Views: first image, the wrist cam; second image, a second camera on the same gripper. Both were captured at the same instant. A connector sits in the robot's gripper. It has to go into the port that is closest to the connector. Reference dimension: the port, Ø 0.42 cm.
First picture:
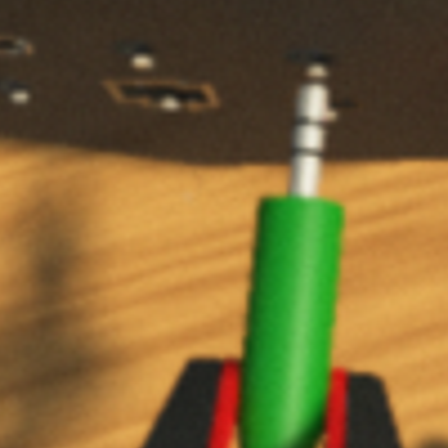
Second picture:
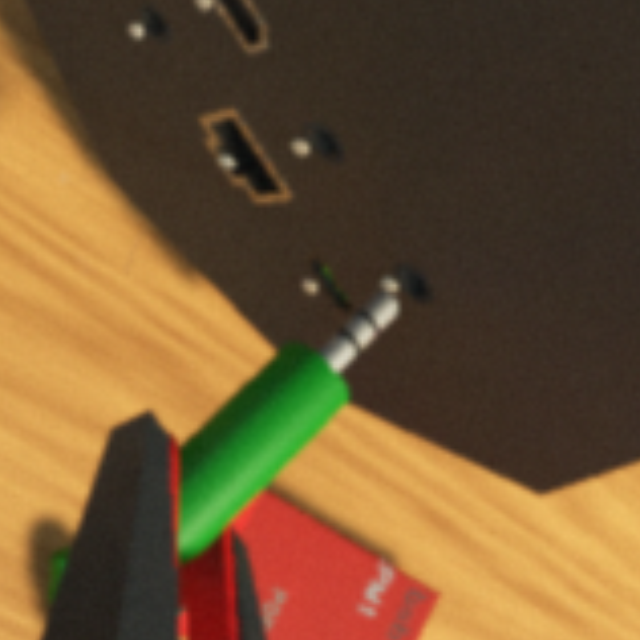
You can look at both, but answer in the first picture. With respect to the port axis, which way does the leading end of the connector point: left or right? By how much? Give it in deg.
0.0 deg
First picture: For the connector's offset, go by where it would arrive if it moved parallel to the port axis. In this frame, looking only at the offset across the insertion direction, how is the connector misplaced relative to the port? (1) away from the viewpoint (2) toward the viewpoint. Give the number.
1
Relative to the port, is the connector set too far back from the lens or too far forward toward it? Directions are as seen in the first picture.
Too far back from the lens, 2.3 mm.
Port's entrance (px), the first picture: [312, 58]
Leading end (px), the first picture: [313, 87]
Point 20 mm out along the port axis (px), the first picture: [295, 227]
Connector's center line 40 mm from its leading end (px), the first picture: [278, 431]
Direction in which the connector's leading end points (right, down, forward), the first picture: [0.10, -0.99, 0.09]
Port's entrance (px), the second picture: [414, 283]
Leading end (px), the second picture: [389, 299]
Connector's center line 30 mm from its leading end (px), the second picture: [222, 466]
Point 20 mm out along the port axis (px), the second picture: [307, 392]
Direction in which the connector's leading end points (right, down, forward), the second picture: [0.70, -0.61, 0.37]
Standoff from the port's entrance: 2.8 mm
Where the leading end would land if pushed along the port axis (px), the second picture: [403, 285]
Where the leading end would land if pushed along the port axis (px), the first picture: [315, 64]
